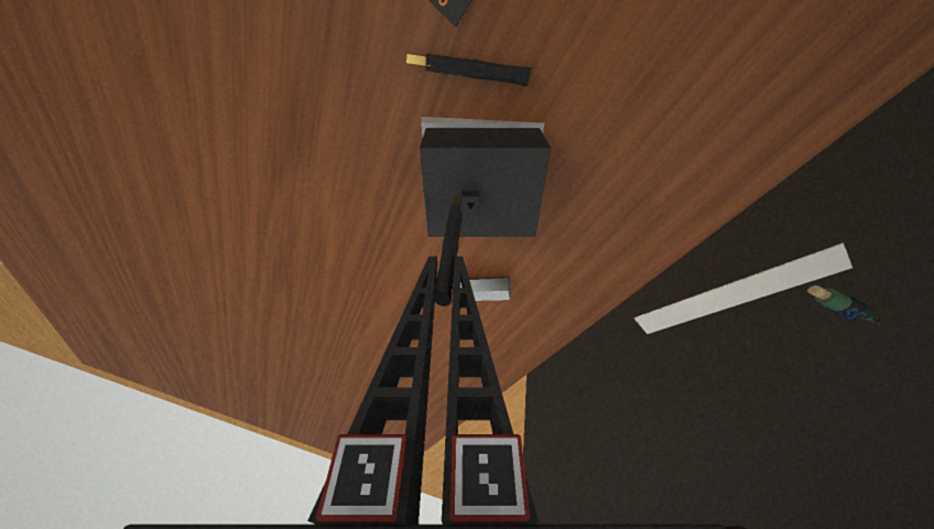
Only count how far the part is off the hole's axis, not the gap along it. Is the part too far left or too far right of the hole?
left
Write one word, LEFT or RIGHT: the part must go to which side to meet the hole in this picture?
RIGHT
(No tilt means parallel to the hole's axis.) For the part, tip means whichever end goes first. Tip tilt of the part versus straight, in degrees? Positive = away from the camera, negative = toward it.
-6°
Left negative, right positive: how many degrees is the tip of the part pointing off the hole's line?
4°
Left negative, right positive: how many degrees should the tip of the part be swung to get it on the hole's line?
-4°
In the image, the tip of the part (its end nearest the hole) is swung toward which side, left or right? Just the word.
right
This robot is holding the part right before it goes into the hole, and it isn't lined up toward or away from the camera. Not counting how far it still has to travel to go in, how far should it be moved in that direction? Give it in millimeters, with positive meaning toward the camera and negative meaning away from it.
-7.5 mm
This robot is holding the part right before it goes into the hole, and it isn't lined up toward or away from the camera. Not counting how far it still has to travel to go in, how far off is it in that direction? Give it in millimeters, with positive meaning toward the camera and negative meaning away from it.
+7.5 mm
